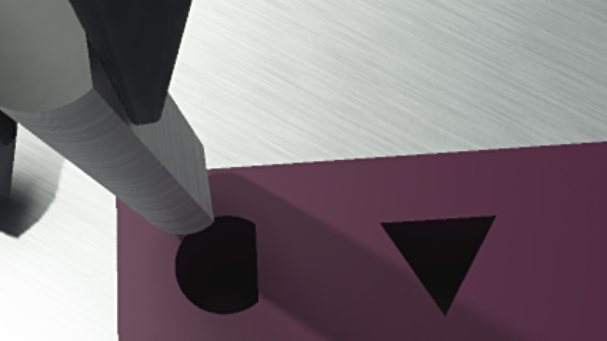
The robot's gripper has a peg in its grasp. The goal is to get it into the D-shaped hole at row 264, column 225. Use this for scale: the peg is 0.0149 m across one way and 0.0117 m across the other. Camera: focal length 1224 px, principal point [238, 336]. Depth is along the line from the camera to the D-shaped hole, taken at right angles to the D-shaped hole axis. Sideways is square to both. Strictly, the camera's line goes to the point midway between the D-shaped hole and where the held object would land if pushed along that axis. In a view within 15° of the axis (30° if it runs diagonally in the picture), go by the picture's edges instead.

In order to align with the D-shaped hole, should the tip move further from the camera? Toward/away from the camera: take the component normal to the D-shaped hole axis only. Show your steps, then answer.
Tip at [182, 187], D-shaped hole at [225, 264]
Gap along the axis ≈ 8.9 mm
Pushed straight in, it lands at [190, 206]
Its miss has a component of 67.6 px further from the camera
Scale that way ≈ 5.8 px/mm
Offset = 67.6 / 5.8 = 11.7 mm
So: no
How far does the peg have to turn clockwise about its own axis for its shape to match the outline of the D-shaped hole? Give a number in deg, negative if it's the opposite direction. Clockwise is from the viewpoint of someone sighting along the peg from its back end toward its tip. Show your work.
Across its tip, its midline runs from [146, 193] to [218, 182]
Matched to the D-shaped hole, that would run from [145, 190] to [219, 185]
So it's rolled about 5° anticlockwise
So: 5
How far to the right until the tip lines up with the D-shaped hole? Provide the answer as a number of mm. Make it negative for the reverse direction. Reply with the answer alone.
1.5
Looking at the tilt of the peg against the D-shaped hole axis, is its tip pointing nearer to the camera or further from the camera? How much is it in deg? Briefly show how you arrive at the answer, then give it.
If it were straight, the peg would be seen about 22° from end-on
It's seen about 12° from end-on
Its back end leans 22 - 12 = 10° nearer to the camera, so its tip points further from the camera
So: further, 10 degrees
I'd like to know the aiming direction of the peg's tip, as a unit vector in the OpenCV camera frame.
[0.09, 0.03, 1.00]
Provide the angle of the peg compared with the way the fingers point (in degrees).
11 degrees
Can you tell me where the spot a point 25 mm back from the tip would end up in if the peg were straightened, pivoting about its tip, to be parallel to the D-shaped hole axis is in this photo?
[155, 126]
